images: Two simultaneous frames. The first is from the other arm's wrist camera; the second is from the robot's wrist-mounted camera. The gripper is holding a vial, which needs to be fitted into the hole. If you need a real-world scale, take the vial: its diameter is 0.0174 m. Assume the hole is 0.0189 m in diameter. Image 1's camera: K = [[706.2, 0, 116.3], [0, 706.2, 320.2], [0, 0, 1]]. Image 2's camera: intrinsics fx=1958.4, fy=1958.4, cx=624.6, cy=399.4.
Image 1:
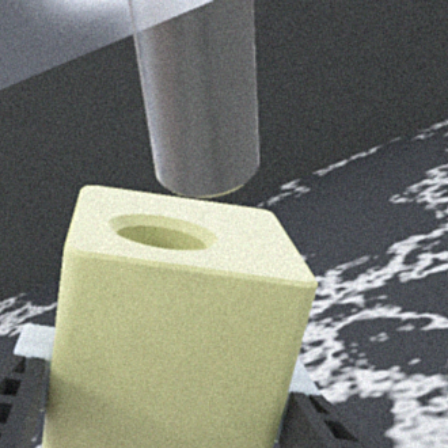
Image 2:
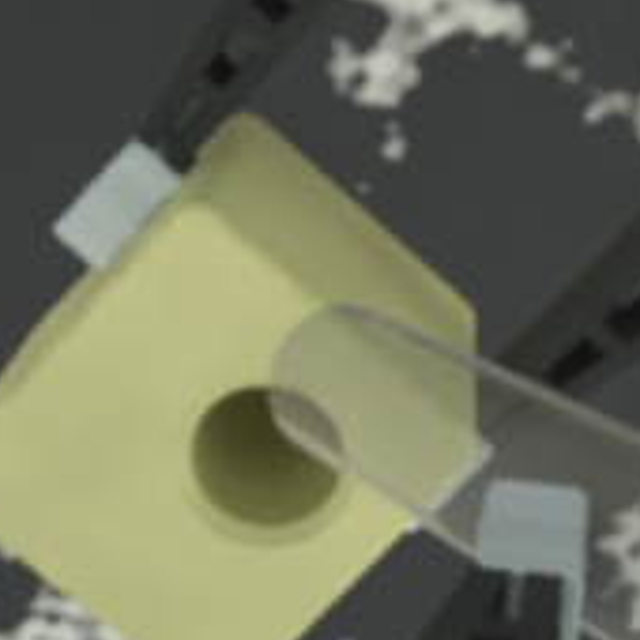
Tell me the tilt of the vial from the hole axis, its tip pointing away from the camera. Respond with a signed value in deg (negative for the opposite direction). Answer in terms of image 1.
23.8
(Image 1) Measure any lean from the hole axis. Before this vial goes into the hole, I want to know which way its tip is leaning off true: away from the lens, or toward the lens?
Away from the lens
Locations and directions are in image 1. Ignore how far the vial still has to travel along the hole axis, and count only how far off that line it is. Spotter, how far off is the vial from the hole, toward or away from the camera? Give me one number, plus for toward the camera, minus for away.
+19 mm
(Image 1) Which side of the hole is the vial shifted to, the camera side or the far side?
The camera side, 19 mm.
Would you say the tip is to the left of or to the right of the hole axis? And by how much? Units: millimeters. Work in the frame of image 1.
Right, 6 mm
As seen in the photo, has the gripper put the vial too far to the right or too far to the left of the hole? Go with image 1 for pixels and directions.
It has put it too far to the right.
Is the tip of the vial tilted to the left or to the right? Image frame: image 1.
The tip is tilted to the right.
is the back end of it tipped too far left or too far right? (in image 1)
left
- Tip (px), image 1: [207, 169]
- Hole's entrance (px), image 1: [163, 231]
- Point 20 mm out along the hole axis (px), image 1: [179, 132]
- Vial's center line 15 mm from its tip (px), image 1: [199, 88]
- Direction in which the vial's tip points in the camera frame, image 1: [0.17, 0.69, 0.70]
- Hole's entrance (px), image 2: [265, 462]
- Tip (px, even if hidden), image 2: [337, 377]
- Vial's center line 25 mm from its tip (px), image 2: [436, 432]
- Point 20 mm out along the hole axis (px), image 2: [247, 526]
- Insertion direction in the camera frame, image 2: [-0.07, -0.33, 0.94]
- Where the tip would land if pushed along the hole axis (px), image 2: [347, 331]
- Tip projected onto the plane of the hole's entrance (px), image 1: [188, 266]
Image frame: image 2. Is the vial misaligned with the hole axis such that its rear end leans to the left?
No
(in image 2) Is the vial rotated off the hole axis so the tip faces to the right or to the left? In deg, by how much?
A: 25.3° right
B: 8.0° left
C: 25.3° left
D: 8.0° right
C
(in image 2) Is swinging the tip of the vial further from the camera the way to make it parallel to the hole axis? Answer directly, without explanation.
No
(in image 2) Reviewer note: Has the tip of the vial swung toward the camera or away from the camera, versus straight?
The tip has swung 11.4° away from the camera.
